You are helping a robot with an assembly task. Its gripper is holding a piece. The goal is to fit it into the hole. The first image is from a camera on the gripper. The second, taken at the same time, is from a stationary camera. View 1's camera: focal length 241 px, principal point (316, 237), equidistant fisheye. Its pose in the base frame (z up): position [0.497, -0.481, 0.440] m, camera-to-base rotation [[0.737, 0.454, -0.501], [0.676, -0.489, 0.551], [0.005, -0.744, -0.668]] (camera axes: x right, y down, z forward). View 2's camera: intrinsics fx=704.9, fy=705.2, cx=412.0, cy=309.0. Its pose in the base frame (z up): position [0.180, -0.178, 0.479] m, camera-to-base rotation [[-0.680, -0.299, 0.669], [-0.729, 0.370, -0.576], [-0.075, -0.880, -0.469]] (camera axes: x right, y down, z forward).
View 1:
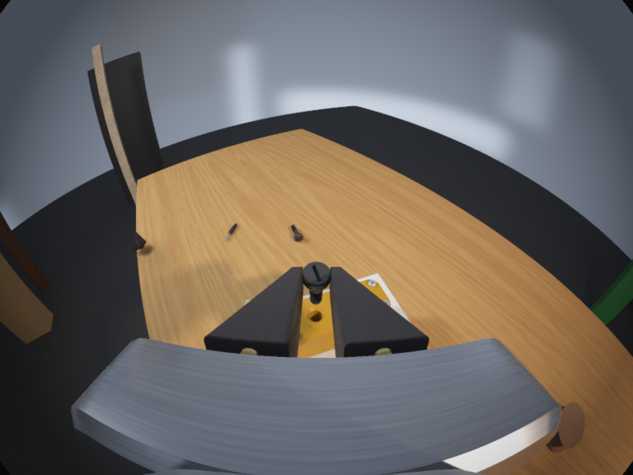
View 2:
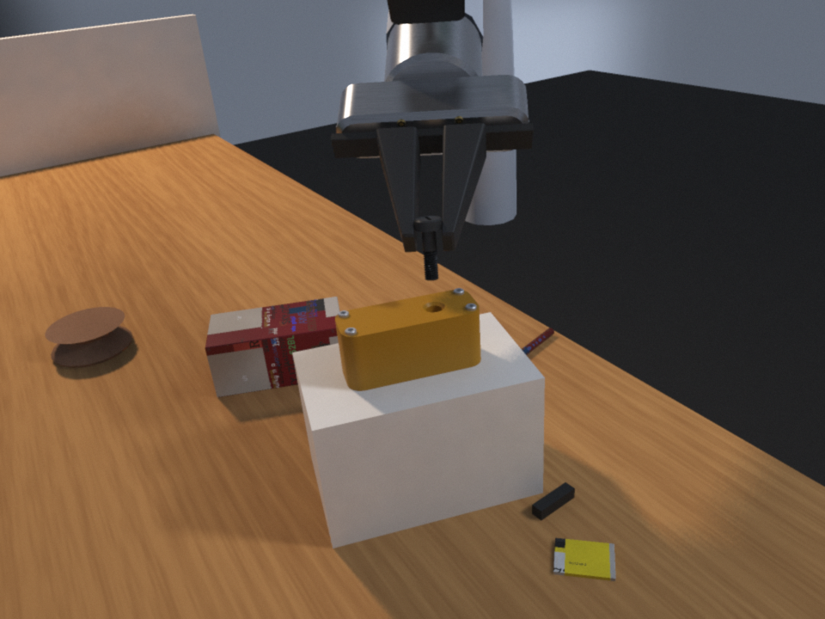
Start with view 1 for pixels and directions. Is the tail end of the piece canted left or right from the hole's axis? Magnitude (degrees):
0°

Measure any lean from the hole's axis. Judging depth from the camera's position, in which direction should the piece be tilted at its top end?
Away from the camera's position
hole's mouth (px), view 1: (315, 314)
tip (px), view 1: (315, 299)
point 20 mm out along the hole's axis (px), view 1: (315, 299)
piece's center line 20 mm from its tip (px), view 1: (316, 285)
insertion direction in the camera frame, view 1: [0.00, 0.74, 0.67]
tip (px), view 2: (431, 278)
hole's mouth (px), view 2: (433, 307)
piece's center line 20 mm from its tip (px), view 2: (429, 243)
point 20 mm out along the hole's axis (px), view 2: (431, 275)
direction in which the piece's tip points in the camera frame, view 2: [0.07, 0.95, 0.31]
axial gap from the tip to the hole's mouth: 18.3 mm
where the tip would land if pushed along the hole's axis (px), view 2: (433, 307)
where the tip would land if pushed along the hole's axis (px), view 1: (315, 313)

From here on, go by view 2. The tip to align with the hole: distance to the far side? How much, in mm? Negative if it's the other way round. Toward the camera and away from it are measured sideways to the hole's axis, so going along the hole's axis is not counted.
1.2

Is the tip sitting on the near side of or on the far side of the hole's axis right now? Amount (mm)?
1.2 mm to the near side
